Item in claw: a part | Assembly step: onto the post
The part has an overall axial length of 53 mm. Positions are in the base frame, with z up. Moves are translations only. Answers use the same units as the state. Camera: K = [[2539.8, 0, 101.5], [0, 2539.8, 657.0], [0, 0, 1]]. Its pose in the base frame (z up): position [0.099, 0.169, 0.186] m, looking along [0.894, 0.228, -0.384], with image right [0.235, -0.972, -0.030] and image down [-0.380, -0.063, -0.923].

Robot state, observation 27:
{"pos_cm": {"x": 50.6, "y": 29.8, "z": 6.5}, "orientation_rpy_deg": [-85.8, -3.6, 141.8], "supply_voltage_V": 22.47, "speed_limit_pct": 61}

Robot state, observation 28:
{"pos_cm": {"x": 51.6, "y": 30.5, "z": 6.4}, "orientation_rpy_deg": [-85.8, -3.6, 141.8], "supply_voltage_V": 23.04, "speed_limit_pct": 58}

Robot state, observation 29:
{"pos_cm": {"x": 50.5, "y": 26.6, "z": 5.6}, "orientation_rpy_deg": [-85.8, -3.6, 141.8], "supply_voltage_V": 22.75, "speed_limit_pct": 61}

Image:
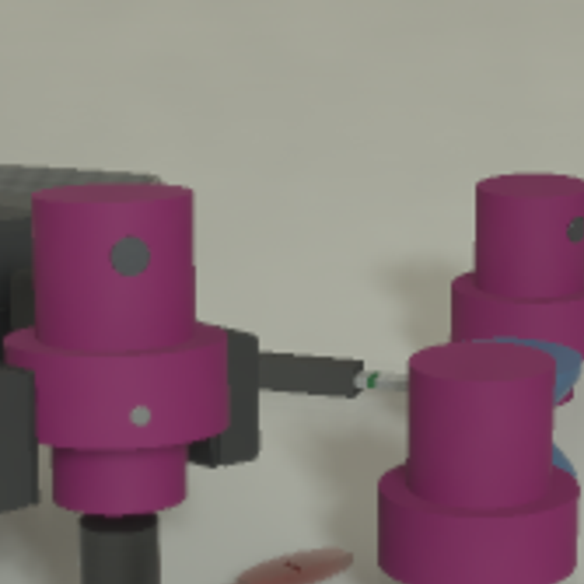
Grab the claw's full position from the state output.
{"x": 50.5, "y": 26.6, "z": 5.6}

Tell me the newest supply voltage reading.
22.75 V

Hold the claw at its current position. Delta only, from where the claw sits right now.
{"x": 0.0, "y": 0.0, "z": 0.0}

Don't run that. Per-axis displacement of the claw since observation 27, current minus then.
{"x": -0.1, "y": -3.2, "z": -0.9}
